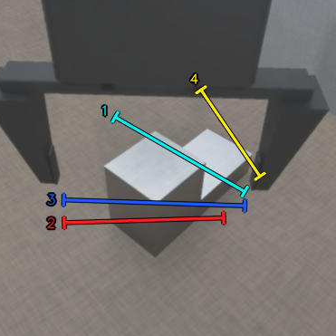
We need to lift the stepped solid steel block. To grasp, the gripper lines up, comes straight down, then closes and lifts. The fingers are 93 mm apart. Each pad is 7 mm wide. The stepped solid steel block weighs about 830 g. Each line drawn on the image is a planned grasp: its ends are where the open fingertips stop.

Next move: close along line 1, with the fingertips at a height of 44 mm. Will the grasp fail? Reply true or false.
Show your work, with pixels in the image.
Open fingertips: (115, 117) and (244, 191)
Way in: clear.
The fingers overlap it by 4 mm from their tips.
Width at the pads: 37 mm
Once gripped, the pads press on it head-on.
Weight: about 830 g
Center of mass: (172, 185), 3 mm horizontally from the middle of where it's gripped
The pads can hold that.
Answer: false
